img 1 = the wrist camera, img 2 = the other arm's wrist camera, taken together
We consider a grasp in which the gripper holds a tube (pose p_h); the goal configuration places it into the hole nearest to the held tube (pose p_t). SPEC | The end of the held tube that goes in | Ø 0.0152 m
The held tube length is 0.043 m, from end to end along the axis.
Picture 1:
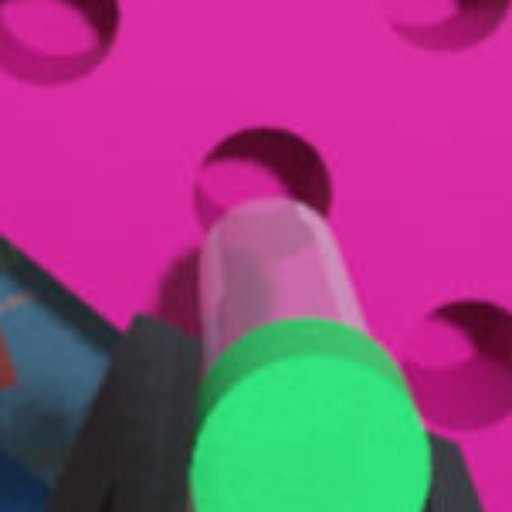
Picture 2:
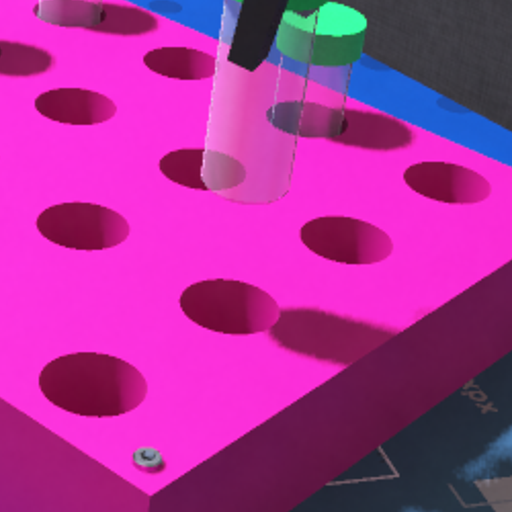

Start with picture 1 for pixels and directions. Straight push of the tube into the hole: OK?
Yes. It's lined up and straight, so guide it straight in.
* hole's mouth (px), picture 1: [263, 194]
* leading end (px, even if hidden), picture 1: [268, 262]
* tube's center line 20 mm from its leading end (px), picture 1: [285, 341]
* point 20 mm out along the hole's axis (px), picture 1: [274, 250]
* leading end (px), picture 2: [244, 185]
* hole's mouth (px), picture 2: [229, 306]
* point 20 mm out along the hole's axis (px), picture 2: [243, 209]
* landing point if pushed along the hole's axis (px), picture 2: [226, 309]
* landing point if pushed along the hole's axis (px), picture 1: [254, 190]
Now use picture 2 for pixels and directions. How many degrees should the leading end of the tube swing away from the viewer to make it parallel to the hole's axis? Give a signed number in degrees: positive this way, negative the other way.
+0.3
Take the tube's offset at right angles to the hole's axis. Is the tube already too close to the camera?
Yes
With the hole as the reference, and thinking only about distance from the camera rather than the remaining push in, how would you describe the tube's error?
Closer to the camera than the target
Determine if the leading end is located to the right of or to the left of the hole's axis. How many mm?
0.4 mm left
